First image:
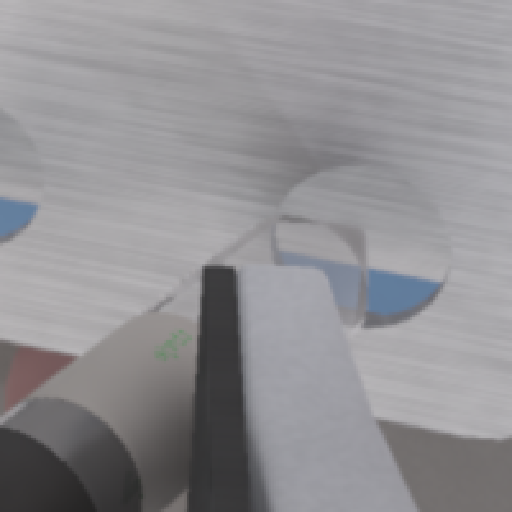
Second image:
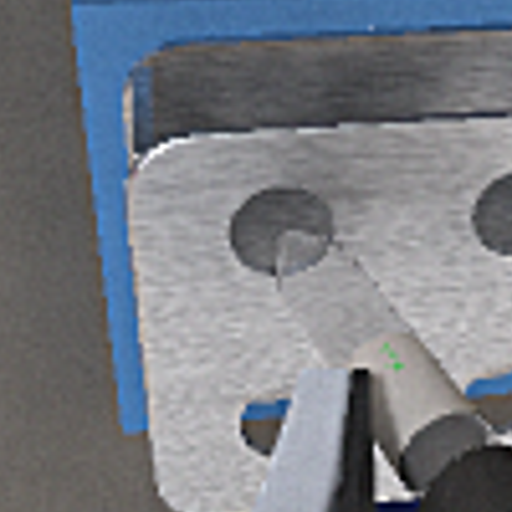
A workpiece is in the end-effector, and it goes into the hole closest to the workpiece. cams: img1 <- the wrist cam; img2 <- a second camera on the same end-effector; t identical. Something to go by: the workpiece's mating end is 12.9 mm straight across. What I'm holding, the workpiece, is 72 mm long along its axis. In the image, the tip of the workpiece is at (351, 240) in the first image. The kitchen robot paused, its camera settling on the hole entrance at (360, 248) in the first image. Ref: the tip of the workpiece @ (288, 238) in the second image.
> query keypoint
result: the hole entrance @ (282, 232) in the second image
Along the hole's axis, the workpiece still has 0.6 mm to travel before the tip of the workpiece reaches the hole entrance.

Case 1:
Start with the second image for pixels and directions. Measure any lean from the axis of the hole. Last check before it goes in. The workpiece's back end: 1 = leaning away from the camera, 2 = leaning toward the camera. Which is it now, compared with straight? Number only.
1

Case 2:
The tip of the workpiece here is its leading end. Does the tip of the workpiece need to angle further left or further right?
Further right

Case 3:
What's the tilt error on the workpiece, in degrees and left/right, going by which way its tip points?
15° left

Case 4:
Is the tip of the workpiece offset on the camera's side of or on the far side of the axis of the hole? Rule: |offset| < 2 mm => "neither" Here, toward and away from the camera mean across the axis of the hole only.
neither

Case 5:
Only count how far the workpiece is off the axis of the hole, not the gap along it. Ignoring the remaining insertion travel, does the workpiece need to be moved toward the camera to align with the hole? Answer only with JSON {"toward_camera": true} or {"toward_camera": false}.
{"toward_camera": true}

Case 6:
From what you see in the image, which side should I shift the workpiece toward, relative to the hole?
The left

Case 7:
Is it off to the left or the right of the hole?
right
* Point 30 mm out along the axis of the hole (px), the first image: (308, 403)
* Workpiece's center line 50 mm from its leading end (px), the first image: (84, 462)
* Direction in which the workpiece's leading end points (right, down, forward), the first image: [0.57, -0.27, 0.78]
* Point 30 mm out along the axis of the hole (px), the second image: (305, 349)
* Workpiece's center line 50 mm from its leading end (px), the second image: (434, 438)
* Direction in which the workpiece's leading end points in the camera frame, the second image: [-0.46, -0.52, 0.72]
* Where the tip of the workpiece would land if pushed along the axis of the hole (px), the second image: (287, 236)
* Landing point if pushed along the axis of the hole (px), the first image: (352, 238)

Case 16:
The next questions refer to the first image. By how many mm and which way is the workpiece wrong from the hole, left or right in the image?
1.0 mm left

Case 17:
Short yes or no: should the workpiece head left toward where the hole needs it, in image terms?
No

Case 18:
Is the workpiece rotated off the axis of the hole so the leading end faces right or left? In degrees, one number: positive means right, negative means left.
15

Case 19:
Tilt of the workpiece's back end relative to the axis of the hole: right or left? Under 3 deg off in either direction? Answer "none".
Left
